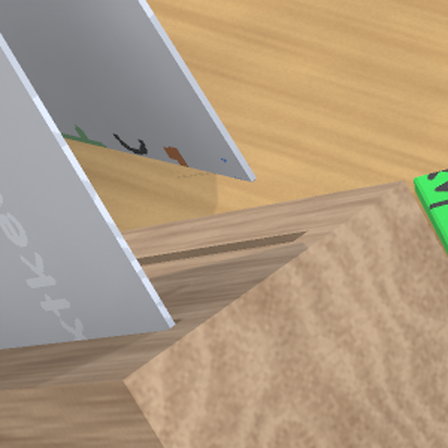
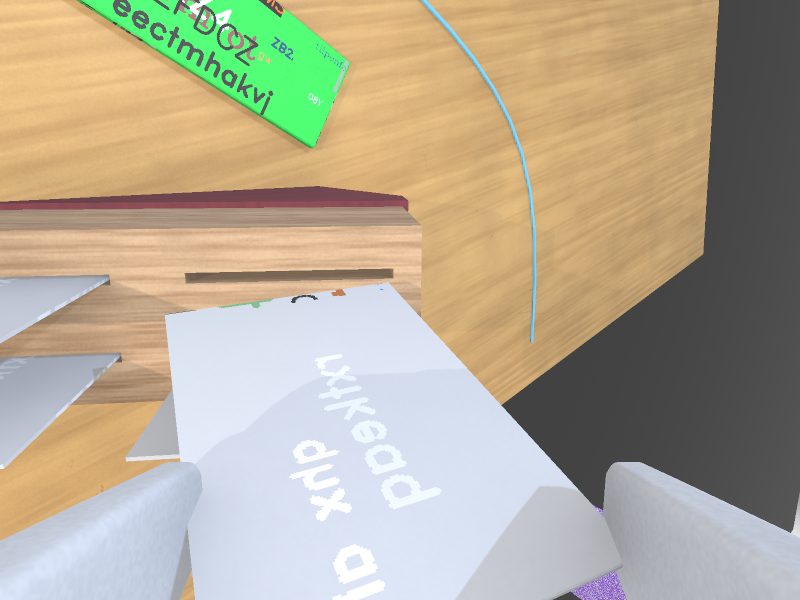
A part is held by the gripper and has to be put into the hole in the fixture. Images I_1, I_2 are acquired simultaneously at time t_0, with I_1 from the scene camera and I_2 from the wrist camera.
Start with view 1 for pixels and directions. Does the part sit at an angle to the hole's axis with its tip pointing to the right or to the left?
right
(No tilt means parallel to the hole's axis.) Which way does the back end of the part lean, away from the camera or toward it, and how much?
Toward the camera, 22 degrees.
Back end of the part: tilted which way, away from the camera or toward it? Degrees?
Toward the camera, 22°
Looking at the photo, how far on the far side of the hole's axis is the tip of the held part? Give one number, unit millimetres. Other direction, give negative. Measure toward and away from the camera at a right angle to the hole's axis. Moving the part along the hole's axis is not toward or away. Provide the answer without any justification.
-1
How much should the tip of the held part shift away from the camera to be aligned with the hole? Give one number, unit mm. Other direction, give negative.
1
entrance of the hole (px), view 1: (196, 252)
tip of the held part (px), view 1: (124, 150)
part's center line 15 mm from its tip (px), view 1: (69, 66)
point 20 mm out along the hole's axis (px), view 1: (122, 127)
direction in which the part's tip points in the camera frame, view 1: [0.32, 0.67, 0.67]
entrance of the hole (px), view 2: (291, 275)
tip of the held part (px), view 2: (285, 298)
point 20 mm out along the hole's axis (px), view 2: (284, 295)
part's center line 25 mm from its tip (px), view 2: (314, 352)
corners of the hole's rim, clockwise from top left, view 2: (184, 272), (393, 268), (393, 278), (185, 283)
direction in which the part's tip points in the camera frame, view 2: [-0.41, -0.44, 0.80]
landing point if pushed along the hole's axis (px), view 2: (291, 280)
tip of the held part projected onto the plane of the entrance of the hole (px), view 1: (188, 258)
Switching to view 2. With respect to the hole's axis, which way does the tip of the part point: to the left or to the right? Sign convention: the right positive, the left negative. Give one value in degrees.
-18
